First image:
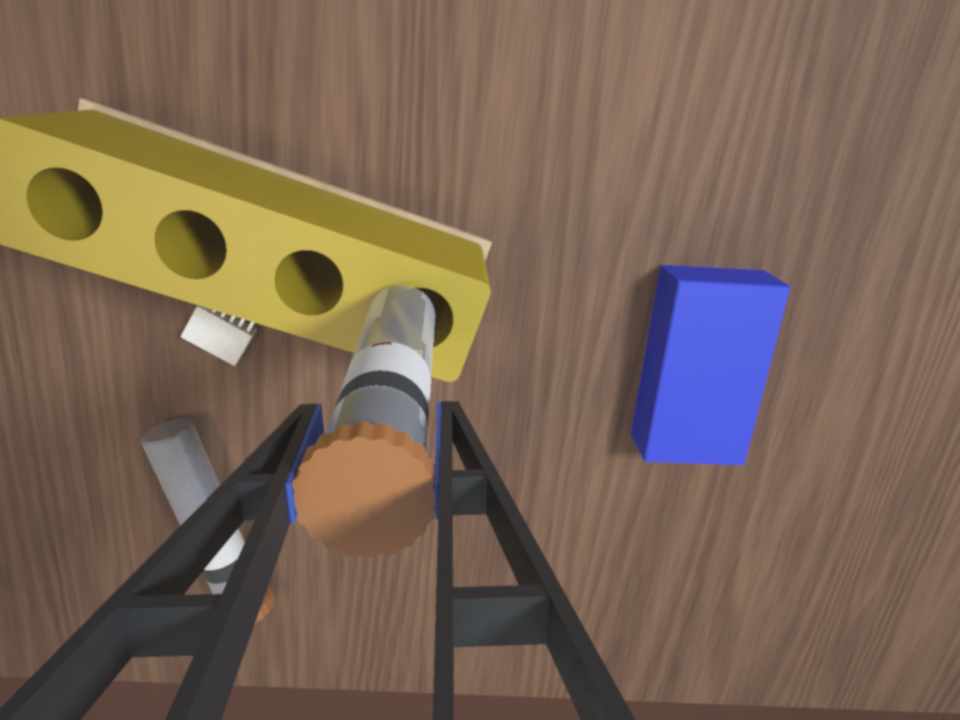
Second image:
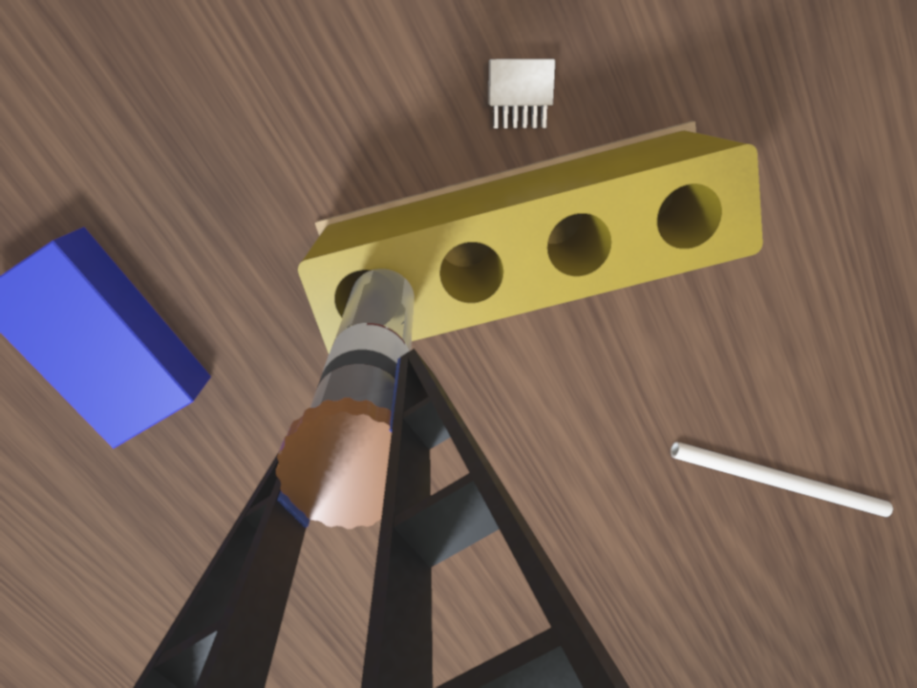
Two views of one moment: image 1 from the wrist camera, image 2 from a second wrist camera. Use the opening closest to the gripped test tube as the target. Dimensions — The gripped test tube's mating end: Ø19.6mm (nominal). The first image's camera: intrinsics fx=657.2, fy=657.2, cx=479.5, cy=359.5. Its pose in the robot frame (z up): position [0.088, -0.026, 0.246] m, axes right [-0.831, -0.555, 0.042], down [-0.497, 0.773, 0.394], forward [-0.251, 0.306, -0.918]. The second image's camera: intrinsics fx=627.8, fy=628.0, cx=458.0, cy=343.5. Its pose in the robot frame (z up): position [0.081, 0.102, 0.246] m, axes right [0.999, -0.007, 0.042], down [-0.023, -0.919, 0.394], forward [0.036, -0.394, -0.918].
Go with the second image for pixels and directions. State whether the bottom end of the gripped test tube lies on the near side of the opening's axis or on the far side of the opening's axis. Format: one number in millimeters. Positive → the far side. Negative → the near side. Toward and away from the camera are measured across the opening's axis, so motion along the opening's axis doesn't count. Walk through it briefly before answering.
The second image: tip at (383, 298), opening at (366, 300)
The first image: tip at (402, 315), opening at (420, 319)
Let g be the gap along the axis, d the offset away from the second image's camera, and s the offset to the right in the second image
s ≈ 5.0 mm
In the second image it looks -2.1 mm out along the axis: 0.34 g + 0.94 d - 0.03 s = -2.1
In the first image it looks -0.5 mm out along the axis: 0.34 g - 0.7 d - 0.62 s = -0.5
Solving: g = 1.9 mm, d = -2.8 mm
Answer: -2.8
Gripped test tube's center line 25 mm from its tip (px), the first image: (396, 346)
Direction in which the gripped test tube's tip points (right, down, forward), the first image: [-0.04, -0.39, 0.92]
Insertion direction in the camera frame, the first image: [-0.04, -0.39, 0.92]
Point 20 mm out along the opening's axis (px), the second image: (359, 323)
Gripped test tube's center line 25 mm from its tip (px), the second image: (376, 327)
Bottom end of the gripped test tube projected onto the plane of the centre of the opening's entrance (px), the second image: (383, 296)
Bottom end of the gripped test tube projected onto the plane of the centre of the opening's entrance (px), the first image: (402, 313)

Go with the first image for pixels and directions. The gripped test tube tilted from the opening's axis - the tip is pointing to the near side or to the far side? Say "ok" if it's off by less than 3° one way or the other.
ok
